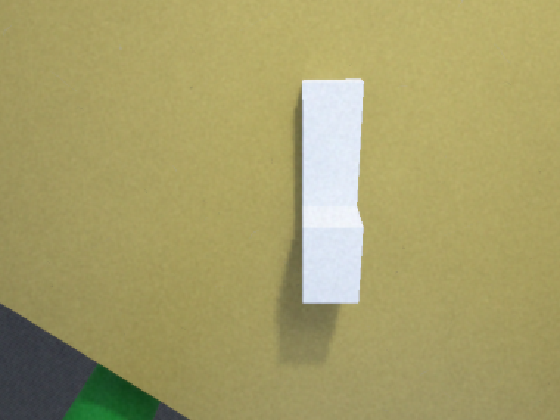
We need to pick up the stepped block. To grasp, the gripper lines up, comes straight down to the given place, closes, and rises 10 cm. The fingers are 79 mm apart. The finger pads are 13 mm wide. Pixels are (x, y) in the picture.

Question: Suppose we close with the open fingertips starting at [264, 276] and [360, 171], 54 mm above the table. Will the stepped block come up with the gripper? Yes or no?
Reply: No
